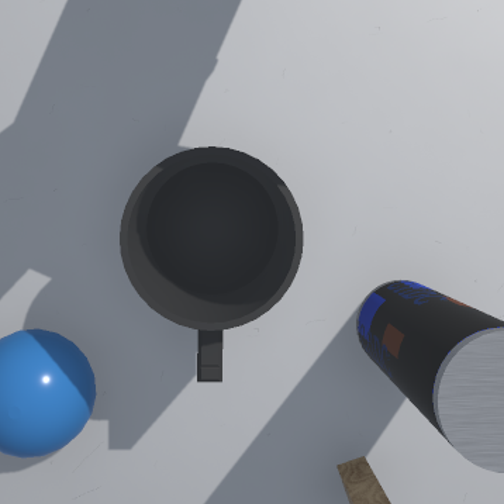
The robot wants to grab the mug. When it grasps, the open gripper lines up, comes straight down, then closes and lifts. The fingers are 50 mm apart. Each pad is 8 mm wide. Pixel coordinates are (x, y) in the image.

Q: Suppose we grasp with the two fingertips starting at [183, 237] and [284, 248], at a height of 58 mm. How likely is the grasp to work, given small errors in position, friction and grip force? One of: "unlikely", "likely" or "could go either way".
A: unlikely
